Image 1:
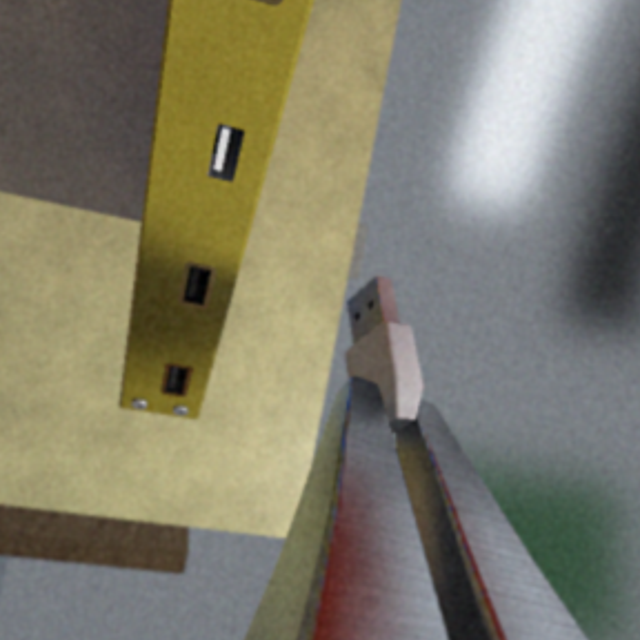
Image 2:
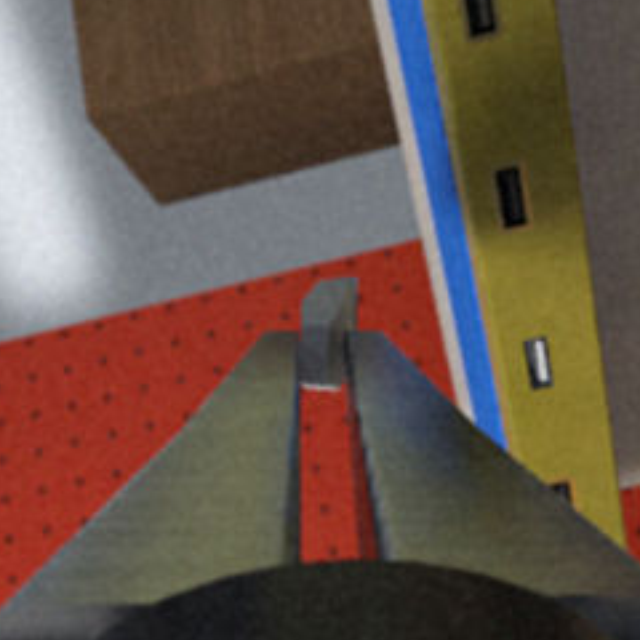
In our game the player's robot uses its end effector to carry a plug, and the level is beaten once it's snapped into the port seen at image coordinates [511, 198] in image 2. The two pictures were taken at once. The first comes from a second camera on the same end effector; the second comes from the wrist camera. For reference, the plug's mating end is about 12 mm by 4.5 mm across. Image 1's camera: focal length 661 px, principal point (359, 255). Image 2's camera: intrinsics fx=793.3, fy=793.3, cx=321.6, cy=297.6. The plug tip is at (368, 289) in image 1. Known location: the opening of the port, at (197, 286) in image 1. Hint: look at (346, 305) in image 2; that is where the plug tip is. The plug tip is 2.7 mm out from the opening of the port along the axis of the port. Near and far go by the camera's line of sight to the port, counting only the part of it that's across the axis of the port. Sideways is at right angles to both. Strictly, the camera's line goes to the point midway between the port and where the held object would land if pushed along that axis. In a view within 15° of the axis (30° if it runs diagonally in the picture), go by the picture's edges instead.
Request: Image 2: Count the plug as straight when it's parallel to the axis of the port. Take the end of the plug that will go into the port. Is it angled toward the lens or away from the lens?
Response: Away from the lens

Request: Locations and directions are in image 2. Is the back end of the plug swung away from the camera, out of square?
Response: No

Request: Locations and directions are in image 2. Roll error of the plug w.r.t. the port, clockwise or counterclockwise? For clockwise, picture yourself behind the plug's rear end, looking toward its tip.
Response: Clockwise

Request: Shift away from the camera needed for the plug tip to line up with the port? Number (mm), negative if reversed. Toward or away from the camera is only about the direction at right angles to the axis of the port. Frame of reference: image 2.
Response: -5.4

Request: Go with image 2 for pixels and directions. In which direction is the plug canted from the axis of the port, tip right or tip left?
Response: Right

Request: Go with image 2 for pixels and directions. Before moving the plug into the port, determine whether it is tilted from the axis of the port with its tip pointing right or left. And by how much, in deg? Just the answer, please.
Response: Right, 8 degrees
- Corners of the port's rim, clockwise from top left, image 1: (190, 265), (212, 269), (203, 305), (182, 301)
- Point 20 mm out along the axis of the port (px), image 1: (181, 357)
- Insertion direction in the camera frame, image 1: [-0.01, -0.70, 0.72]
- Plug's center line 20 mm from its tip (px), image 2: (327, 335)
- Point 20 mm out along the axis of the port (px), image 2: (539, 229)
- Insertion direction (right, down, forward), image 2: [-0.03, -0.38, 0.92]
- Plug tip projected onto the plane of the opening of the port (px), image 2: (345, 300)
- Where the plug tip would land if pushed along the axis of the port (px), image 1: (368, 281)

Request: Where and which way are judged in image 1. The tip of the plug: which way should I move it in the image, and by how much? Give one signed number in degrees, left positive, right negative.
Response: -9°
